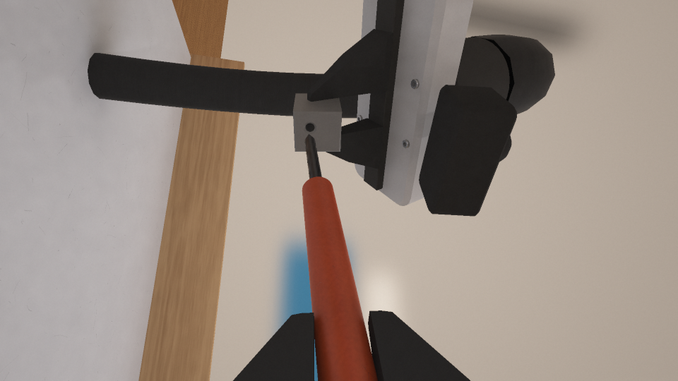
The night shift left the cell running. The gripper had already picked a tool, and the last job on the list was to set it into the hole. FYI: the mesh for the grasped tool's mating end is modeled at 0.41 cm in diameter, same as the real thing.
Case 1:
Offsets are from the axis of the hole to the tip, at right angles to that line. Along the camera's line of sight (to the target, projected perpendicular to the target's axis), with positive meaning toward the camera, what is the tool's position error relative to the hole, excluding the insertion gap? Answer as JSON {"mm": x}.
{"mm": 6.3}
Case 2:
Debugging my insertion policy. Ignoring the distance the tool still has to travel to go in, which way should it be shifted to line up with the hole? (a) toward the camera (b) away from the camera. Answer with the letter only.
b
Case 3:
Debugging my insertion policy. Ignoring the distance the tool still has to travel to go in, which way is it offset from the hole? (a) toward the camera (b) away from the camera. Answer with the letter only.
a
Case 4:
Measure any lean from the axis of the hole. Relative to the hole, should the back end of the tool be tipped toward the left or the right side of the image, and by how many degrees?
Toward the left side, 4.3 degrees
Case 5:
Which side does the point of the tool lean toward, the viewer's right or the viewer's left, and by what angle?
The viewer's left, 4.3°
